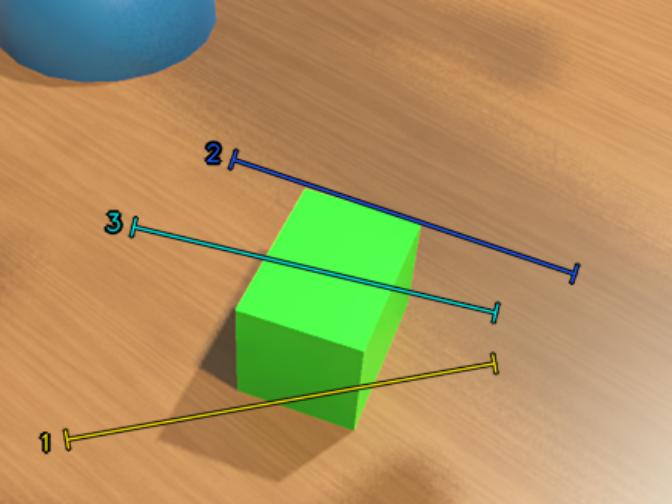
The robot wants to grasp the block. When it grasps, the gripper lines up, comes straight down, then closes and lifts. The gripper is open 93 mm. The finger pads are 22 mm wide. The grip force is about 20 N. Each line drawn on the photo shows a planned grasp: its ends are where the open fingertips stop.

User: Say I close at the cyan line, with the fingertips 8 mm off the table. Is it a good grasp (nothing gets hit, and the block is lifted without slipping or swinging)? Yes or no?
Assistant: Yes
